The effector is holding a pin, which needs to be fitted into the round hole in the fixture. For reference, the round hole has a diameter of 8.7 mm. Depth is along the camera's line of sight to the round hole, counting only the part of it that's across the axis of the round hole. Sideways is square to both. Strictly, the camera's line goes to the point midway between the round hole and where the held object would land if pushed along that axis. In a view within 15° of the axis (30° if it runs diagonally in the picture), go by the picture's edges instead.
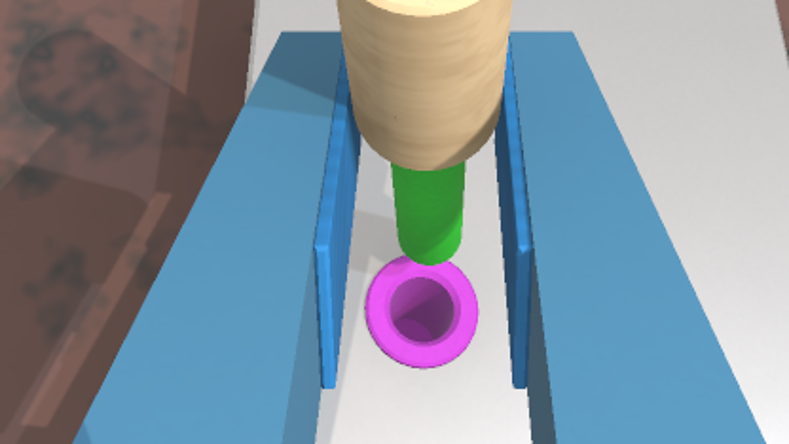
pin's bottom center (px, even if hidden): (429, 235)
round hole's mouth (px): (422, 307)
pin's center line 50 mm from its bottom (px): (426, 68)
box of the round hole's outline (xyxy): [390, 275, 454, 340]
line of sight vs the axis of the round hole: 21°
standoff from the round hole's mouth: 8.7 mm
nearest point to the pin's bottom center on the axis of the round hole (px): (432, 283)
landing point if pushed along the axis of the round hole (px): (420, 260)
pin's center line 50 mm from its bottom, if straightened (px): (505, 30)
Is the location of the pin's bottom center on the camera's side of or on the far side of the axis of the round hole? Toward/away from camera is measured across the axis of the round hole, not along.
far side
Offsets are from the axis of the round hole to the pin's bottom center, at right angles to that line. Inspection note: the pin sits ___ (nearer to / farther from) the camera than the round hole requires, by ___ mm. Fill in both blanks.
Farther from, 5.8 mm
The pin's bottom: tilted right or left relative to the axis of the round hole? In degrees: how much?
right, 6°
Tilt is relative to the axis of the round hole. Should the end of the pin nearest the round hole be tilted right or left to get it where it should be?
left
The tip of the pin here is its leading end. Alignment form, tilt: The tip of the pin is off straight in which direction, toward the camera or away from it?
The tip is off straight by 8° away from the camera.
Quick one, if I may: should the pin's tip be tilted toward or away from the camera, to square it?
Toward
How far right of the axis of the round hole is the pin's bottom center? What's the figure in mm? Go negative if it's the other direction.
-2.5
